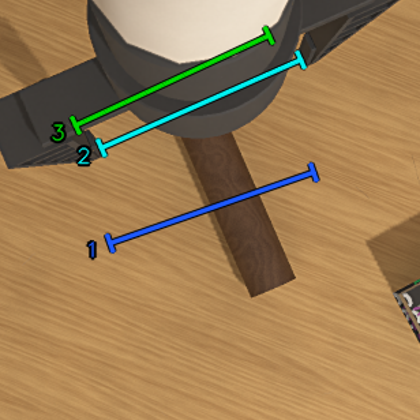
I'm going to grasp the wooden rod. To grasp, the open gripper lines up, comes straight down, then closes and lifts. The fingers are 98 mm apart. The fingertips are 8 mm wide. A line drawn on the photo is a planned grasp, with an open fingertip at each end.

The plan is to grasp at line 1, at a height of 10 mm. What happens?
It's held firmly, and lifts cleanly.
